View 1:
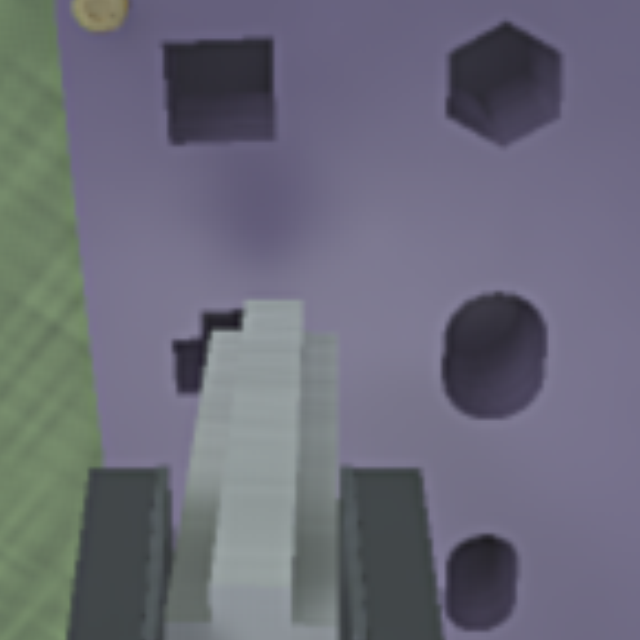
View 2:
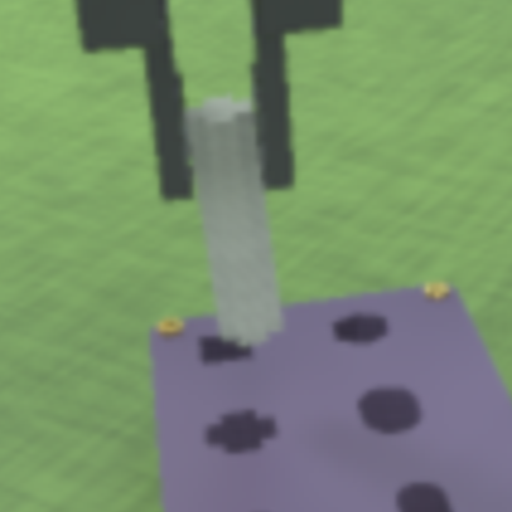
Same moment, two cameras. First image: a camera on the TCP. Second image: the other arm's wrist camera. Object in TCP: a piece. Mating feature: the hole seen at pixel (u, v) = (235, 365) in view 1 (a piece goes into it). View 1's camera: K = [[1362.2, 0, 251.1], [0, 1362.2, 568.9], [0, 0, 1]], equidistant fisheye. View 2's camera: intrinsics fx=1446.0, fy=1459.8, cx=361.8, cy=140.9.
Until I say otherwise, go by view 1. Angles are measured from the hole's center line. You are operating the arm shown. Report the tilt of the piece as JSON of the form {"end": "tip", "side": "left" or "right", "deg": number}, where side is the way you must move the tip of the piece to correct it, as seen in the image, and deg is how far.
{"end": "tip", "side": "left", "deg": 3}
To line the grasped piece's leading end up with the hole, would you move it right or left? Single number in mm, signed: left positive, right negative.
5
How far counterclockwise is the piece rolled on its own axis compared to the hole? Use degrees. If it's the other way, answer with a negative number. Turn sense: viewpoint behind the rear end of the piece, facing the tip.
-2
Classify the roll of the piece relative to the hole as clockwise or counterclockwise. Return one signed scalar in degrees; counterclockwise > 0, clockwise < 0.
-2
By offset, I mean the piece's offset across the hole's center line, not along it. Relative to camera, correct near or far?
Far
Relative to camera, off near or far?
Near
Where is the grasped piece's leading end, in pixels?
[274, 356]
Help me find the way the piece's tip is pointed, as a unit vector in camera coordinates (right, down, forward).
[0.05, -0.59, 0.81]
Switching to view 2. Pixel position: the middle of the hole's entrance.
[241, 431]
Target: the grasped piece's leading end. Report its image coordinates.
[251, 327]
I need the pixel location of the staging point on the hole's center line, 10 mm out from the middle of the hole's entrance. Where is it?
[237, 392]
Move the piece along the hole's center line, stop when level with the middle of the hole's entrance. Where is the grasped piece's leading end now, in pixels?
[258, 401]
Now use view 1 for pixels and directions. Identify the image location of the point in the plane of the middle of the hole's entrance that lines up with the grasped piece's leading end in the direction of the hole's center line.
[272, 287]
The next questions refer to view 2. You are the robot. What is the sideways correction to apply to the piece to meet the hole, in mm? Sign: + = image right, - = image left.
-5 mm
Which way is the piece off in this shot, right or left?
It's off to the right.
